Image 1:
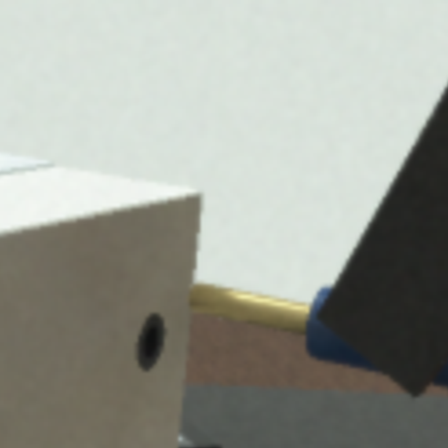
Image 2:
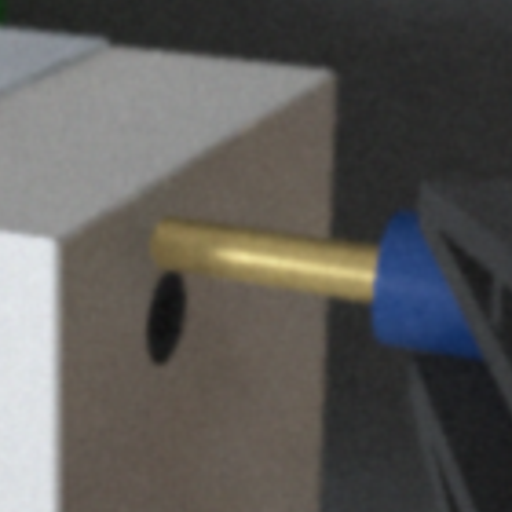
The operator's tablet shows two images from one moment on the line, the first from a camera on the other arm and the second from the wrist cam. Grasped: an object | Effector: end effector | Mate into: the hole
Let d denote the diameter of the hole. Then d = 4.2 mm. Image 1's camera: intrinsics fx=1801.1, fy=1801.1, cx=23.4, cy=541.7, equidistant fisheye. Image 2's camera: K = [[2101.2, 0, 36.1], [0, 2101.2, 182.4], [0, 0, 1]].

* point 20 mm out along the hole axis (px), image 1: (294, 373)
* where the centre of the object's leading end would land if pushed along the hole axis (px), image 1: (182, 294)
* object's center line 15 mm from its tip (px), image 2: (352, 270)
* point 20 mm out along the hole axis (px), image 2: (418, 360)

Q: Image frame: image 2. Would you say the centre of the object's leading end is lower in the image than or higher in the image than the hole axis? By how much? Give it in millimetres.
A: 5.6 mm higher

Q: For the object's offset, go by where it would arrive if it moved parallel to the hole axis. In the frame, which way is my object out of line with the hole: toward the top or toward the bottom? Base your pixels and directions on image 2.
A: top
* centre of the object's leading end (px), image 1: (192, 296)
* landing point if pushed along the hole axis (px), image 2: (139, 237)
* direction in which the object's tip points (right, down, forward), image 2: [-0.89, -0.13, 0.44]
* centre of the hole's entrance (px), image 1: (150, 342)

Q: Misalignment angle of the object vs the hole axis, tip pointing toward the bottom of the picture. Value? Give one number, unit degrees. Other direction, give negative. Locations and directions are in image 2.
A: 0

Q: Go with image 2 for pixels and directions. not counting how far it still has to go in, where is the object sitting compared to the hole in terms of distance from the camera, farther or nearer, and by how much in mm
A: nearer, 7.6 mm

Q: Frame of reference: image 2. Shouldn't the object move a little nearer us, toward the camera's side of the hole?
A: No
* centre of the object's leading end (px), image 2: (157, 240)
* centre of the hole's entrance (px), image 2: (166, 317)
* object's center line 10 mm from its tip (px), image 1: (262, 310)
